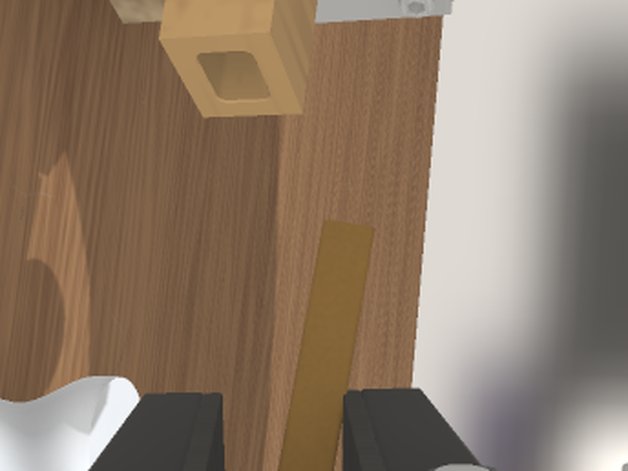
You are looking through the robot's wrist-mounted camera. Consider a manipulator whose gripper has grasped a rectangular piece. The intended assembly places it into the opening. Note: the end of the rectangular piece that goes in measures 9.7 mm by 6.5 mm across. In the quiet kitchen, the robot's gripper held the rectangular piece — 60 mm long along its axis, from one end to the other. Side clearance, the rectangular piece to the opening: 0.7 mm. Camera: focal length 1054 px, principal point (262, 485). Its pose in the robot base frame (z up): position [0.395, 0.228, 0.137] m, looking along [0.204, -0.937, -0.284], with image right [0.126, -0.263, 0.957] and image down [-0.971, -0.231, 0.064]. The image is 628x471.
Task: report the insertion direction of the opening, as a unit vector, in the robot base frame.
[1.00, 0.00, 0.00]
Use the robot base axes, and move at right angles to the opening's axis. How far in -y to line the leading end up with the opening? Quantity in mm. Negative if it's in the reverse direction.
+1
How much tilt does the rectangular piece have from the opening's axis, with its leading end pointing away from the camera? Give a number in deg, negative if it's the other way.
-1
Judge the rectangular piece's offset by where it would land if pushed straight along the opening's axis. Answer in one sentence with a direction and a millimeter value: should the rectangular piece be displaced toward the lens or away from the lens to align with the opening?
It should be displaced 6 mm away from the lens.
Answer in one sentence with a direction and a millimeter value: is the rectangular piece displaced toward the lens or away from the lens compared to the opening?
It is displaced 6 mm toward the lens.
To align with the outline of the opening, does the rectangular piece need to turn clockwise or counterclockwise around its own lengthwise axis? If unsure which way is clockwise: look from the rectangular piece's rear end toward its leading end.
Counterclockwise
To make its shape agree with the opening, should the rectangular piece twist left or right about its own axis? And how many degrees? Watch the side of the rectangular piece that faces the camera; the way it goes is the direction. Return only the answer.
Left, 14°
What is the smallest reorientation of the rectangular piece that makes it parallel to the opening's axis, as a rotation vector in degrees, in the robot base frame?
[0, 3, 0]
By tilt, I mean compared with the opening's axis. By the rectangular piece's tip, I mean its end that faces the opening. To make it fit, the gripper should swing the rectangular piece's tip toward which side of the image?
Left
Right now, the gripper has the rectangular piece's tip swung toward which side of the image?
Right
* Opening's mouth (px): (234, 78)
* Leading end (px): (347, 239)
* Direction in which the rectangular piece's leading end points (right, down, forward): [0.18, -0.97, 0.19]
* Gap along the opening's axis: 24 mm
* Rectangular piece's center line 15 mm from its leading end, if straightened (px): (333, 352)
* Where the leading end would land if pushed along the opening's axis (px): (367, 69)
